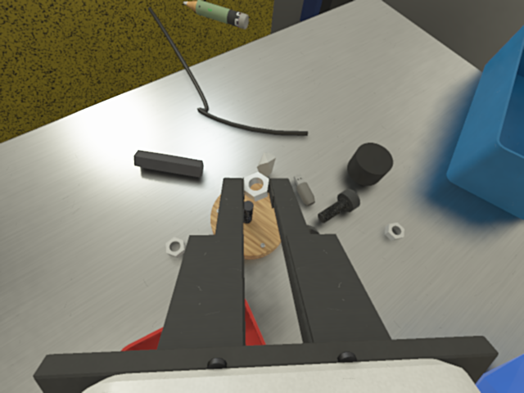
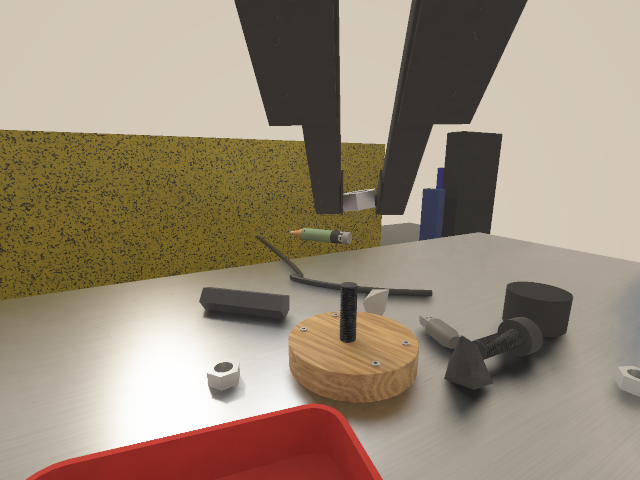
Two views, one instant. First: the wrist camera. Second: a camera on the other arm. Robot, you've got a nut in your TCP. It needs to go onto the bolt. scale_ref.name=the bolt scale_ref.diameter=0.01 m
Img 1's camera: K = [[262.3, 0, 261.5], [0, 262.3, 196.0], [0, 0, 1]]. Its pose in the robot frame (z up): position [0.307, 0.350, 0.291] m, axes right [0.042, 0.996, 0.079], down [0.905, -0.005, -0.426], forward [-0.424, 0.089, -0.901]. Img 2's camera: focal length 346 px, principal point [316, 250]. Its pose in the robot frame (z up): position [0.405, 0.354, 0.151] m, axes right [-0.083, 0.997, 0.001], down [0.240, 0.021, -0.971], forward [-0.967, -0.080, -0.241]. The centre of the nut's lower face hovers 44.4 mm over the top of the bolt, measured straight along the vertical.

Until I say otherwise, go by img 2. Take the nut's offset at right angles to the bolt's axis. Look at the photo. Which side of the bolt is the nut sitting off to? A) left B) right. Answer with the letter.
B
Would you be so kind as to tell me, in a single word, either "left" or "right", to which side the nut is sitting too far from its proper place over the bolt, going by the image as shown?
right
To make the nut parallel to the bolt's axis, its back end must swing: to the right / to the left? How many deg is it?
Right, 10°
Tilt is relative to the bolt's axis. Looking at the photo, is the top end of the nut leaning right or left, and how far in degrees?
Left, 10°
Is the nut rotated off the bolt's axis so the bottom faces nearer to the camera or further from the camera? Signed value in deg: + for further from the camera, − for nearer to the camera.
0
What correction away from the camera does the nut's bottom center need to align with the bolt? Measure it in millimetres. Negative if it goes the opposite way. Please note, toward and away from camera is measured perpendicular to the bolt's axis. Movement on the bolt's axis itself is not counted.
7.1
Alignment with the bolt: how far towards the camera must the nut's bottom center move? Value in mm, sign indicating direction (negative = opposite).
-7.1
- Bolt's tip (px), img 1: [248, 205]
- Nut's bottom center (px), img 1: [257, 189]
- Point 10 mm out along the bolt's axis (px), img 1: [248, 200]
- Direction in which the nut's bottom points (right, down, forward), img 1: [0.09, 0.43, 0.90]
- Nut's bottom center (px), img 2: [360, 208]
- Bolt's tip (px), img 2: [349, 284]
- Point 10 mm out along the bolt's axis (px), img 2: [349, 267]
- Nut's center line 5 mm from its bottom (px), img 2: [359, 198]
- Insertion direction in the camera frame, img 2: [0.00, 0.97, 0.24]
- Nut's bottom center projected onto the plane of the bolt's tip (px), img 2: [358, 289]
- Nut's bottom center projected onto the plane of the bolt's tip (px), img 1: [254, 213]
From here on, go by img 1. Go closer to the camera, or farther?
Farther.
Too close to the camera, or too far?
Too close.
